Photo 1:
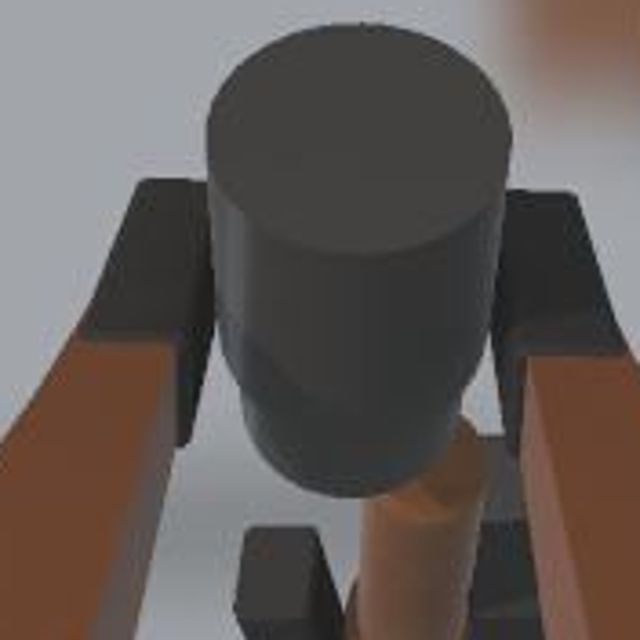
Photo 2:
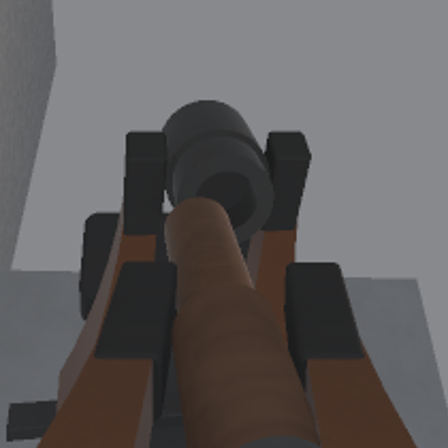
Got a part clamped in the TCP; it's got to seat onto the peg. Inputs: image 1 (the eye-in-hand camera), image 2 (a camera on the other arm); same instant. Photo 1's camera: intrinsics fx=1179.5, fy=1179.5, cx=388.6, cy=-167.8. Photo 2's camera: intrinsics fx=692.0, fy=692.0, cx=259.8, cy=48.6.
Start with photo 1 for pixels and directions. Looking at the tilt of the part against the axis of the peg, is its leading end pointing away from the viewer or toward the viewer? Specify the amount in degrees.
0°
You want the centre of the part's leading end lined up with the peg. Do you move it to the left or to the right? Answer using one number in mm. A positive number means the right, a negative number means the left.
7.7
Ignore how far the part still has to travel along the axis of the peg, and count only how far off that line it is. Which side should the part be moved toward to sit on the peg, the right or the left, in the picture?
right
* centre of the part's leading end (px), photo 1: x=351, y=388
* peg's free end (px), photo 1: x=426, y=455
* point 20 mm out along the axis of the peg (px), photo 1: x=439, y=333
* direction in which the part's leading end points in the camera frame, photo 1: [-0.03, 0.84, 0.54]
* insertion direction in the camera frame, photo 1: [-0.04, 0.84, 0.54]
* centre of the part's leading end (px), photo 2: x=226, y=201
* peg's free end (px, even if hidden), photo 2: x=196, y=225
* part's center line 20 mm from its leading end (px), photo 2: x=213, y=165
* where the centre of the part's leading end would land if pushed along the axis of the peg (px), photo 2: x=236, y=227
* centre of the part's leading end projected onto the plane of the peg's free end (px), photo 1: x=349, y=459
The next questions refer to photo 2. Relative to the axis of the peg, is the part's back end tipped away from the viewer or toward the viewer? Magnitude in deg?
0°
